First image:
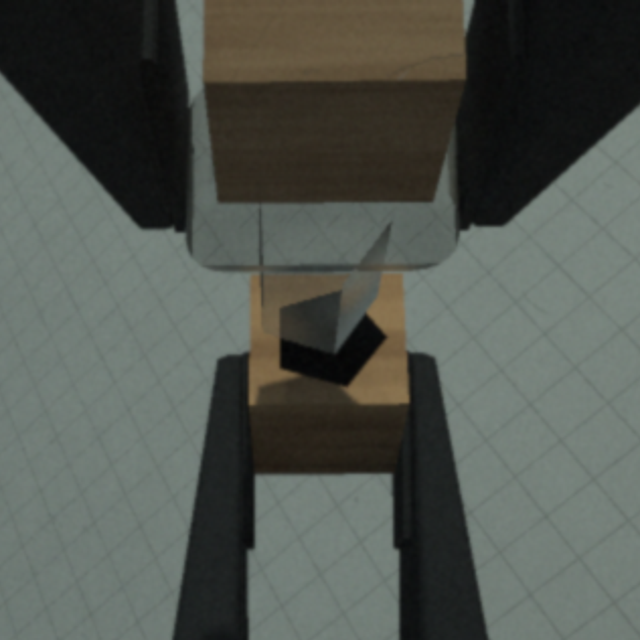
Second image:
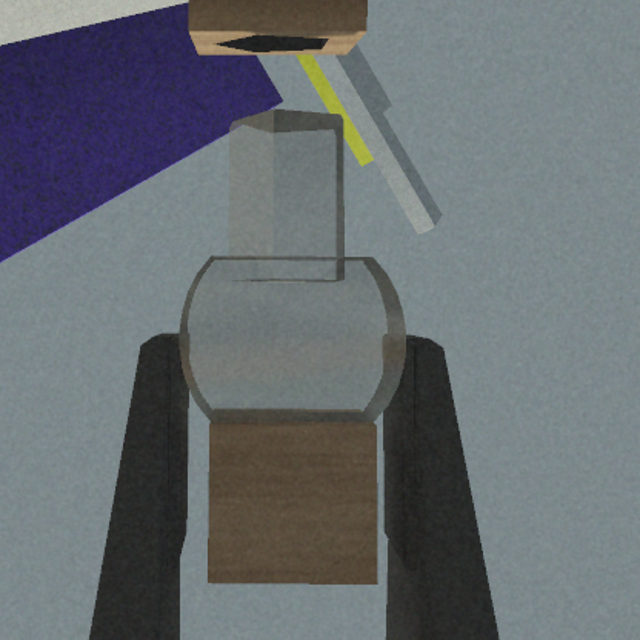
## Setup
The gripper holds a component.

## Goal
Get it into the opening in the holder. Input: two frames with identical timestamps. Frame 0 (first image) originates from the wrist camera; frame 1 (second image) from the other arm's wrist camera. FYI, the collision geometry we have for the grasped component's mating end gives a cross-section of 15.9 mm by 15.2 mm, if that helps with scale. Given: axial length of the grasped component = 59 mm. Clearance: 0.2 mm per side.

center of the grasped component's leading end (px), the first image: [314, 299]
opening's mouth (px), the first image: [327, 337]
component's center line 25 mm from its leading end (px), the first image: [319, 205]
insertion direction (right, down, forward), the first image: [0.03, 0.35, 0.93]
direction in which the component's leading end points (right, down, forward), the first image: [0.02, 0.20, 0.98]
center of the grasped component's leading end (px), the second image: [290, 121]
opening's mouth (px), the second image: [274, 44]
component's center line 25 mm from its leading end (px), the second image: [290, 304]
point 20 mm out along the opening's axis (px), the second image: [274, 189]
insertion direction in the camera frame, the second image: [0.00, -1.00, -0.07]
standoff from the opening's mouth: 11 mm
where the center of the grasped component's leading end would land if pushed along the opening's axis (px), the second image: [290, 43]
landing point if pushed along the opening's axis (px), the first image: [312, 342]
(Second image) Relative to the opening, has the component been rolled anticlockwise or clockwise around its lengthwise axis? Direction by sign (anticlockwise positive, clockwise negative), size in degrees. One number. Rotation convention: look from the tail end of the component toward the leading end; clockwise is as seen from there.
0
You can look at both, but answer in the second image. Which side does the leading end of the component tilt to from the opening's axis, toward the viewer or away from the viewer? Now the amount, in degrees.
10° away
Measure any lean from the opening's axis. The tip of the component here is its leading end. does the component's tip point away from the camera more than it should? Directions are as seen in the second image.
yes
